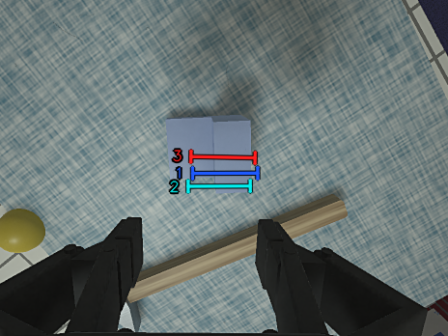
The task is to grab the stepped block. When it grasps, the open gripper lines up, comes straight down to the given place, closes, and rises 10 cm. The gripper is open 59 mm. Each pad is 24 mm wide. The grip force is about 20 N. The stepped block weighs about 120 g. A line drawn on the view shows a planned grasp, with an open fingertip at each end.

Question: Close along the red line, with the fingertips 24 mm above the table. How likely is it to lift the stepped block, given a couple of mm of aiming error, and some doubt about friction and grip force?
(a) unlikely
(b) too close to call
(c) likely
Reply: c
